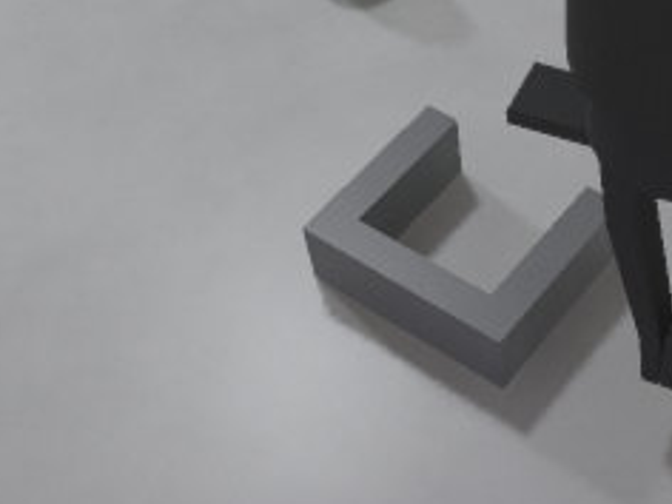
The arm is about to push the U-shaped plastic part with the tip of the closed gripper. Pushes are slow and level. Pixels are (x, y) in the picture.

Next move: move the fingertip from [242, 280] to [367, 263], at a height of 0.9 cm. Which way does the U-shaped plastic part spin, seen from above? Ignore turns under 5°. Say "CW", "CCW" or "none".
CW

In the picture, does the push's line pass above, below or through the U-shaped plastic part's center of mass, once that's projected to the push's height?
Above it

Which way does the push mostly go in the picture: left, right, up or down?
right
